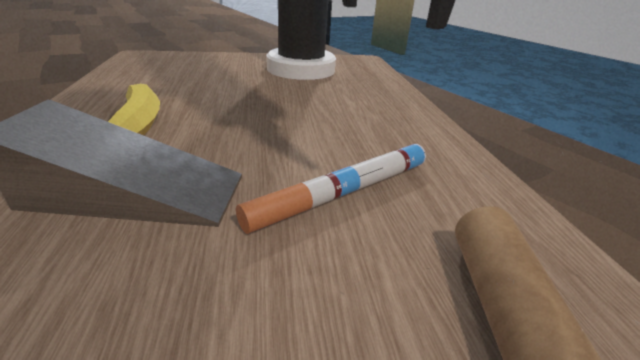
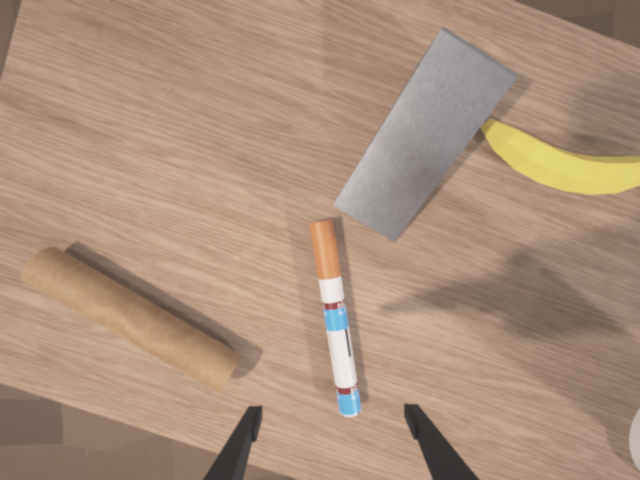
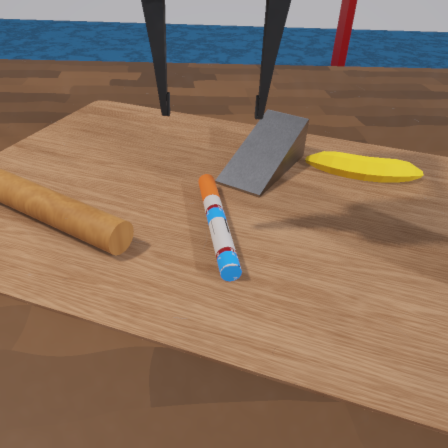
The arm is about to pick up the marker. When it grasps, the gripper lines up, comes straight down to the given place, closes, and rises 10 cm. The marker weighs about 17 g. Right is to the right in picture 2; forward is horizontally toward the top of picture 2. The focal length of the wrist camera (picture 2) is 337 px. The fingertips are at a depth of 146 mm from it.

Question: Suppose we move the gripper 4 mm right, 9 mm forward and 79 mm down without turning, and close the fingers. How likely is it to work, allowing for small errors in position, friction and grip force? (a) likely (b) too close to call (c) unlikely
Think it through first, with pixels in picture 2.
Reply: Open fingertips: (288, 327) and (380, 326)
Their height above the table: 25 mm
Way in: clear.
Between the pads: nothing. They close 9 mm short of it.
Answer: c

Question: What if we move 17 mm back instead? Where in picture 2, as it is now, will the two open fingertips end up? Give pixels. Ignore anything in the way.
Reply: (263, 449) and (402, 447)

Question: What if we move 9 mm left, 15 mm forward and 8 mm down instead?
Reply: (244, 369) and (379, 367)
